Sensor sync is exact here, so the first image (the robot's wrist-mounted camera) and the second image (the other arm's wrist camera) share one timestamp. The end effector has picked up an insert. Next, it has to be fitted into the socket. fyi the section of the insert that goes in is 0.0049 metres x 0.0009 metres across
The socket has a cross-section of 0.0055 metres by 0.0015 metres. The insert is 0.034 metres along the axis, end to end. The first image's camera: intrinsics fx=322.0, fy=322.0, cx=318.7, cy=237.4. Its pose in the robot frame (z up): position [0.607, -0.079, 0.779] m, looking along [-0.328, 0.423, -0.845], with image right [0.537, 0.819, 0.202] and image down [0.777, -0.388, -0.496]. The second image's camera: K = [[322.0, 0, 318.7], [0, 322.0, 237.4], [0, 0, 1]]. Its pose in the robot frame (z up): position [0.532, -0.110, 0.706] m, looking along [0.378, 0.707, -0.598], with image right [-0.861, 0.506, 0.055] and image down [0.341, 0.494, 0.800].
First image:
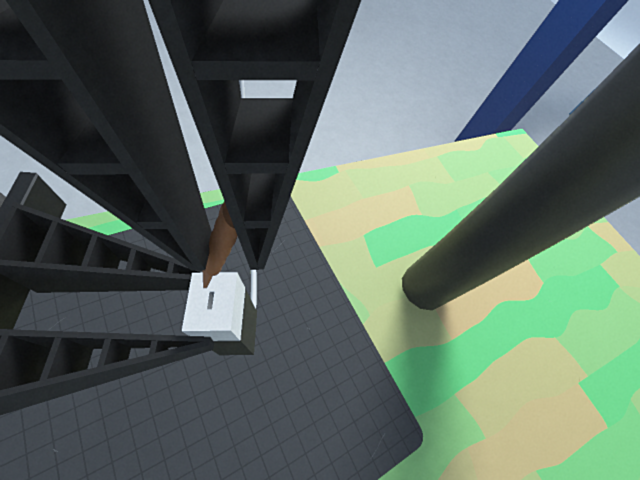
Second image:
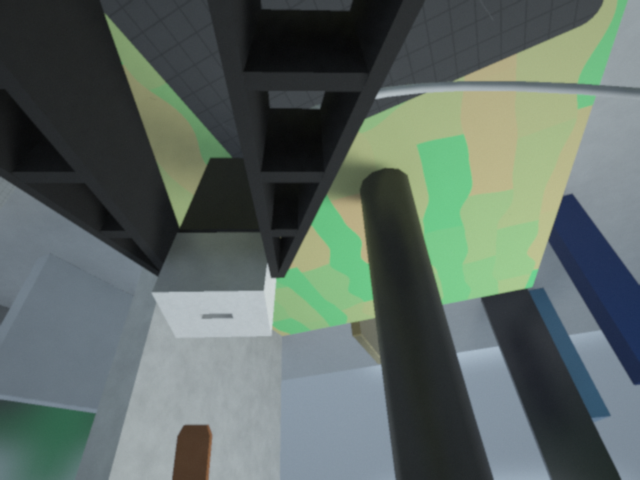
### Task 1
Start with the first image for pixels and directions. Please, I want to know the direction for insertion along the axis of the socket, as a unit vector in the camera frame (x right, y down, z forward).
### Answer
[-0.02, 0.48, 0.88]
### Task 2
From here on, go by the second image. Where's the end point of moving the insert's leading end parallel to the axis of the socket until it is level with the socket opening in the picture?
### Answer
x=218, y=324
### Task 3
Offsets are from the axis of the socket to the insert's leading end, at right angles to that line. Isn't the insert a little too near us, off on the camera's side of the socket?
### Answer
No
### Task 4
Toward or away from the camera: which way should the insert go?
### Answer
Toward the camera
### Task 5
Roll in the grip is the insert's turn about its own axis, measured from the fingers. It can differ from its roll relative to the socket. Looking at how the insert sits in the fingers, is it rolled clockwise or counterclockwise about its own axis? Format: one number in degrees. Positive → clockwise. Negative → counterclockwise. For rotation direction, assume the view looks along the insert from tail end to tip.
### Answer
-10.5
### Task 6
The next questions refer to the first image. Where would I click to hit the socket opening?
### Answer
x=210, y=300
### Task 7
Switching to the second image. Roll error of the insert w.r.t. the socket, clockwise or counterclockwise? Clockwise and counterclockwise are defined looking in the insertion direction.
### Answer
Counterclockwise
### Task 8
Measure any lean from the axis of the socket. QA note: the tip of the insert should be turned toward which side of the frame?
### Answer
Right
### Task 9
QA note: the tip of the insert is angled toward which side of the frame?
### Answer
Left
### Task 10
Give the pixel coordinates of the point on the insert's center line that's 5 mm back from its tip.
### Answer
x=191, y=466
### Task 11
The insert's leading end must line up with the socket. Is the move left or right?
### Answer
Left
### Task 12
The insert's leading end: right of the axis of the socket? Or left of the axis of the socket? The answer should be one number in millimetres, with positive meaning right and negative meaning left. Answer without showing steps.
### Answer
1
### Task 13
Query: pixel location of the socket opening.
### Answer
x=216, y=316
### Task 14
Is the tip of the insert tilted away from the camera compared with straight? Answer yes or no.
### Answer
no
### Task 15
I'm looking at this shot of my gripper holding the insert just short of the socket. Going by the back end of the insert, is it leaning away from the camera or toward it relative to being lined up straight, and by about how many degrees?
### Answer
Away from the camera, 23.0°
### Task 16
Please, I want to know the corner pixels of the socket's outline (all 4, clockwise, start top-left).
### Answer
x=199, y=313, x=232, y=313, x=233, y=318, x=201, y=318
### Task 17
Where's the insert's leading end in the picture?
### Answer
x=196, y=424
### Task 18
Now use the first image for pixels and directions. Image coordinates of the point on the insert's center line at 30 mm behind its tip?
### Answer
x=228, y=223
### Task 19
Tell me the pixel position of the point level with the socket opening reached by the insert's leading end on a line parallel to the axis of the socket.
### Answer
x=219, y=300
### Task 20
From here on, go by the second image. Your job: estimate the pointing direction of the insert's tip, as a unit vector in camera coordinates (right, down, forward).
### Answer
[-0.03, -0.92, 0.39]
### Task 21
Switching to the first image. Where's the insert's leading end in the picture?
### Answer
x=203, y=281
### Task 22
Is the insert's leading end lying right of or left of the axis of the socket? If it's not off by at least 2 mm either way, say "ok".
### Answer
Right
